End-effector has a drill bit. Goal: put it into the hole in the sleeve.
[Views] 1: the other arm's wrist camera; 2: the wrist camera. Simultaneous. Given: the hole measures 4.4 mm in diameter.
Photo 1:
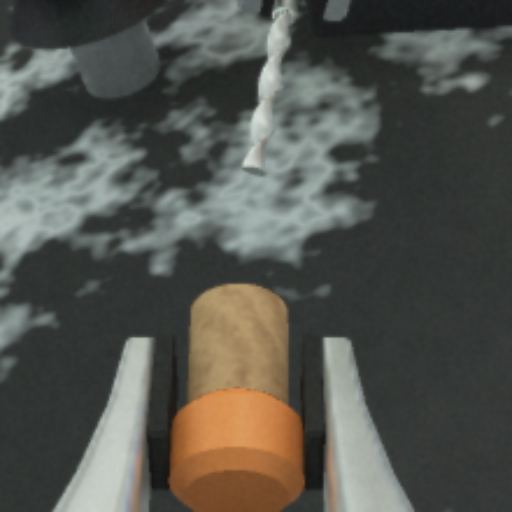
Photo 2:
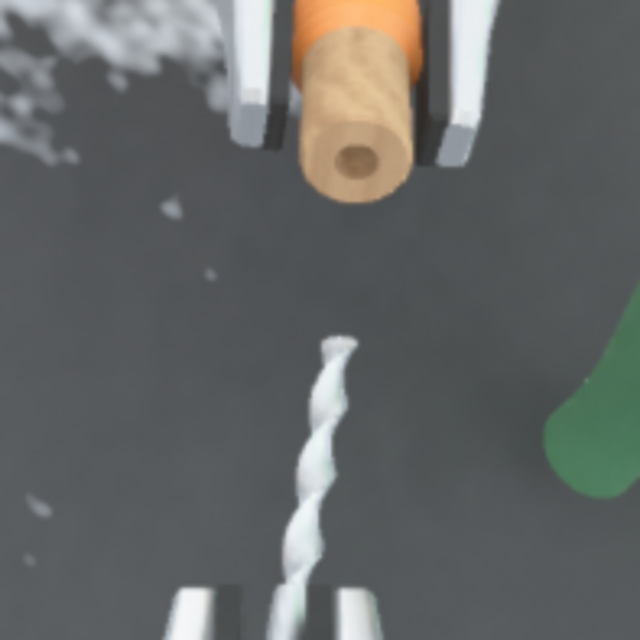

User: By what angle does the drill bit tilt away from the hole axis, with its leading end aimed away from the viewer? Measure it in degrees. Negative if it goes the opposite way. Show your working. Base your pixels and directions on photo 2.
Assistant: If it were straight, the drill bit would be seen about 45° from end-on
It's seen about 44° from end-on
Its back end leans 45 - 44 = 1° toward the viewer, so its leading end points away from the viewer
So: 1
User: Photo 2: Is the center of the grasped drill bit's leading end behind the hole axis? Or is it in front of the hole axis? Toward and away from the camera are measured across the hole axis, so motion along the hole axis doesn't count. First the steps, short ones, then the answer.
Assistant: Photo 2: leading end at (339, 343), hole at (356, 162)
Photo 1: leading end at (254, 171), hole at (239, 311)
Let g be the gap along the axis, d the offset away from photo 2's camera, and s the offset to the right in photo 2
s ≈ -1.8 mm
In photo 2 it looks 15.9 mm out along the axis: 0.64 g + 0.77 d + 0.01 s = 15.9
In photo 1 it looks 17.6 mm out along the axis: 0.79 g - 0.61 d + 0.08 s = 17.6
Solving: g = 23.4 mm, d = 1.2 mm
So: Behind
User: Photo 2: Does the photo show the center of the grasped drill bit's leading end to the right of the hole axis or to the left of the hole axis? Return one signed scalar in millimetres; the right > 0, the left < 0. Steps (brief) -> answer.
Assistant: Leading end at (339, 343), hole at (356, 162)
Gap along the axis ≈ 23.4 mm
Pushed straight in, it lands at (338, 172)
Its miss has a component of 18.4 px to the left
Scale that way ≈ 10.16 px/mm
Offset = 18.4 / 10.16 = 1.8 mm
So: -1.8
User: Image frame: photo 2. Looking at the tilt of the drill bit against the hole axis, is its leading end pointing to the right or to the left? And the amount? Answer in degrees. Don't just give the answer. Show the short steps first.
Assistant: Leading end at (339, 343)
30 mm back along its center line: (293, 601)
If it were straight, that would be at (342, 609)
The difference has a component of 48.5 px to the left
At about 12.37 px/mm, that's 48.5 / 12.37 = 3.9 mm
Its back end leans asin(3.9 / 30) = 7° that way, so its leading end points to the right
So: Right, 7°
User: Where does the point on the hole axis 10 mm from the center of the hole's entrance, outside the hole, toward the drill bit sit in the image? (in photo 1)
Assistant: (240, 244)
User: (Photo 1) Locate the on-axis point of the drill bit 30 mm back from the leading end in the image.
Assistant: (284, 14)
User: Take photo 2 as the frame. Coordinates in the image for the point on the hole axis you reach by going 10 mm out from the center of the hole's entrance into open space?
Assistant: (357, 231)
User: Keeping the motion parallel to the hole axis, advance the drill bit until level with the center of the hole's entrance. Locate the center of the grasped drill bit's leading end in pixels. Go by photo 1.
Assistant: (253, 320)
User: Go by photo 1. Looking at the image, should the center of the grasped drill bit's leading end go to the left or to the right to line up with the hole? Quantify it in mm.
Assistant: Left, 1.6 mm
